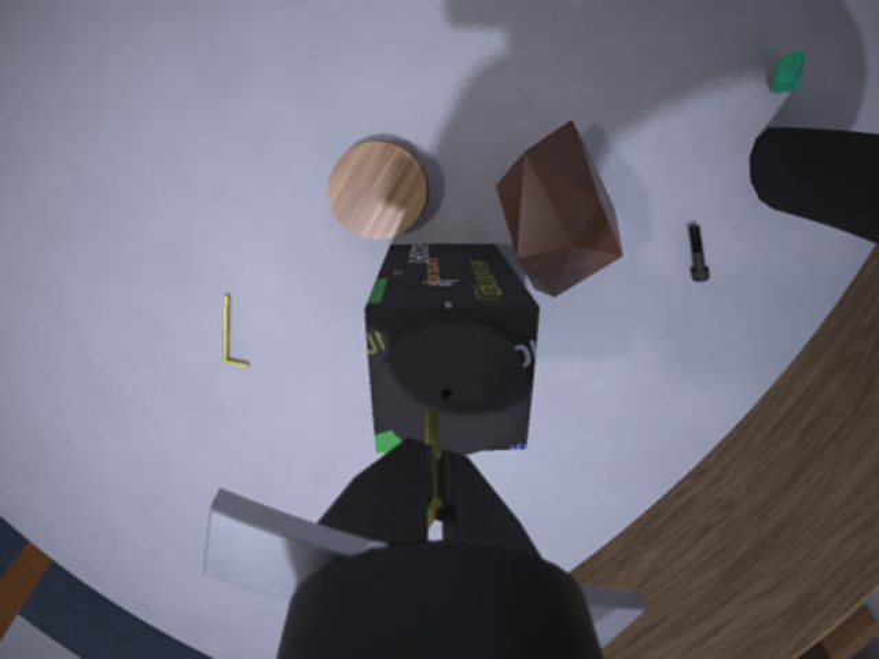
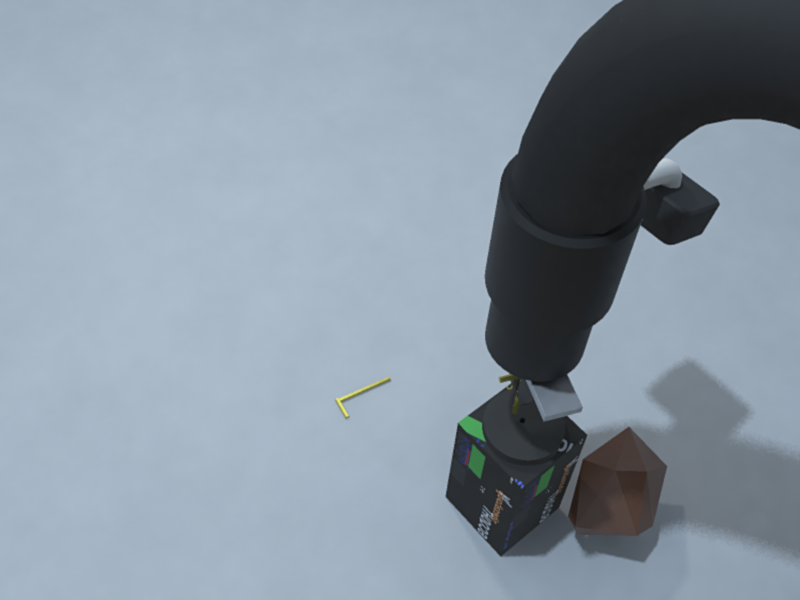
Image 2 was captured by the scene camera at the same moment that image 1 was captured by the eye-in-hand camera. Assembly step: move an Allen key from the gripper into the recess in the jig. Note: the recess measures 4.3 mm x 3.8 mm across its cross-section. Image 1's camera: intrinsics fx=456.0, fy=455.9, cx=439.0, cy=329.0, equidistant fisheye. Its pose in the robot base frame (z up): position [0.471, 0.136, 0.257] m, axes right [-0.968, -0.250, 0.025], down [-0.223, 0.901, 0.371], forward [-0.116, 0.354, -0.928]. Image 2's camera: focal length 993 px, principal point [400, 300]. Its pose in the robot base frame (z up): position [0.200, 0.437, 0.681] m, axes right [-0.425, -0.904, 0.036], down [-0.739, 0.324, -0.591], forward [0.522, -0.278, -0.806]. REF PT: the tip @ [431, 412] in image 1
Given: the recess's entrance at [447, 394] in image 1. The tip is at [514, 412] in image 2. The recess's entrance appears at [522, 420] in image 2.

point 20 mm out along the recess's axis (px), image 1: [449, 426]
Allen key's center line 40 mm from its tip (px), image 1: [433, 491]
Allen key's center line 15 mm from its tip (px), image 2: [517, 400]
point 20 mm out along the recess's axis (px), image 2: [527, 404]
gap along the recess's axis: 6.3 mm
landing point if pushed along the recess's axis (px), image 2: [513, 417]
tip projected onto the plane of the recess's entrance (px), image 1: [431, 402]

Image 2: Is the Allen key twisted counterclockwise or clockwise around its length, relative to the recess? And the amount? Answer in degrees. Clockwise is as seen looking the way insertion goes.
Hard to tell from this view: somewhere between 36.0° clockwise and 3.0° clockwise. A closer look or another angle would help.

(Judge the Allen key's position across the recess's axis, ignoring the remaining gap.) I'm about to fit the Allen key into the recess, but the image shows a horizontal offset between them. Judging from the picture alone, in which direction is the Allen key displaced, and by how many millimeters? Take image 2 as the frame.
Left, 6.3 mm.

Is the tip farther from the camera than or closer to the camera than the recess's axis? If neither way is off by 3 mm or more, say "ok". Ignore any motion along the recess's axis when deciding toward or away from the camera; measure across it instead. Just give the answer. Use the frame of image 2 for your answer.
ok

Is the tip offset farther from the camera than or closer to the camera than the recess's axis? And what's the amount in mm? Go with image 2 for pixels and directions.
farther, 0.4 mm
